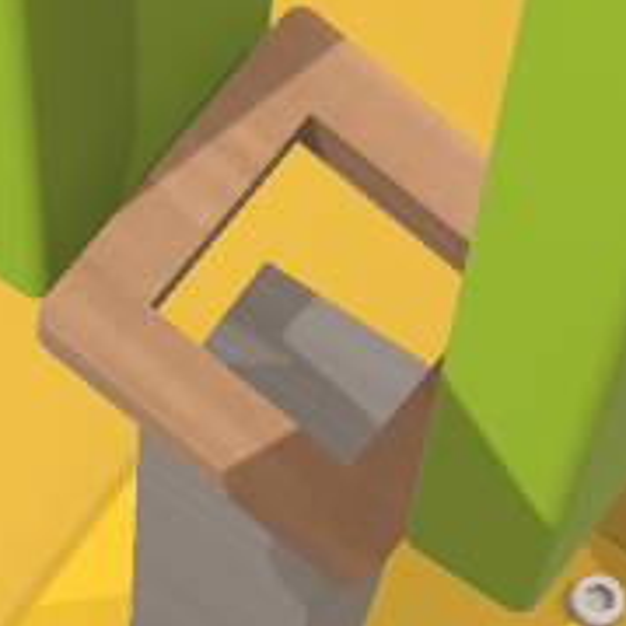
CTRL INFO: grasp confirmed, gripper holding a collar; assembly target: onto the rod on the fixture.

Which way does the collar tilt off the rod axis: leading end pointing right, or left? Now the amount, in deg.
Left, 6°
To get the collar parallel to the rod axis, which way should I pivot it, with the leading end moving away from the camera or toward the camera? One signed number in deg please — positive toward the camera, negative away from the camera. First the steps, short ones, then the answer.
If it were straight, the collar would be seen about 27° from end-on
It's seen about 16° from end-on
Its tail end leans 27 - 16 = 11° toward the camera, so its leading end points away from the camera
So: 11
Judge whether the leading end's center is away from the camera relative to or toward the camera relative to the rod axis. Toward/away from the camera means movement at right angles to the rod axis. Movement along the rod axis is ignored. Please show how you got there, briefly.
Leading end at (316, 311), rod at (295, 401)
Gap along the axis ≈ 7.4 mm
Pushed straight on, it lands at (303, 375)
Its miss has a component of 27.6 px away from the camera
Scale that way ≈ 17.64 px/mm
Offset = 27.6 / 17.64 = 1.6 mm
So: Away
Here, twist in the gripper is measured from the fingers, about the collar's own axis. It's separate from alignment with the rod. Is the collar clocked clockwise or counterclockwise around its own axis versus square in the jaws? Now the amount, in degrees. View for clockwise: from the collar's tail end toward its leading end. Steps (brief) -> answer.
Across its leading end, its midline runs from (157, 182) to (475, 441)
Square in the fingers, that would run from (151, 190) to (481, 433)
So it's rolled about 3° clockwise
So: Clockwise, 3°
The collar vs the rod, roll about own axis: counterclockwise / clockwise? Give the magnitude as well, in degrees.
Clockwise, 3°
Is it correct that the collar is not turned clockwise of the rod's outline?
No
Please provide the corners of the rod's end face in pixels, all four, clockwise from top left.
(266, 260), (450, 378), (326, 549), (139, 425)
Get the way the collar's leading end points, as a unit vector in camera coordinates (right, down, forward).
[-0.07, 0.09, 0.99]
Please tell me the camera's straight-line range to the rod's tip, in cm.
12.1 cm
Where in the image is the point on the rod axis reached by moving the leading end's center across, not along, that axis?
(308, 339)
